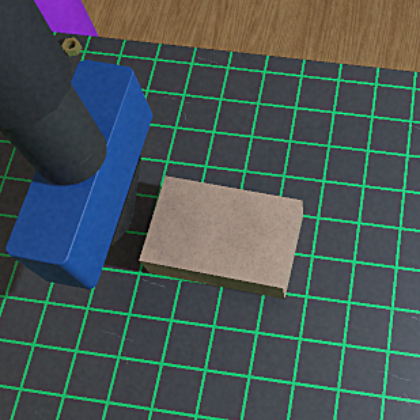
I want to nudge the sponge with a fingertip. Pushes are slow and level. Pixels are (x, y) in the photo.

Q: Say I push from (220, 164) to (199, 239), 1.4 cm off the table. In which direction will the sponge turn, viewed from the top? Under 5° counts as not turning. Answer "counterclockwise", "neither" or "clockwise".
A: counterclockwise
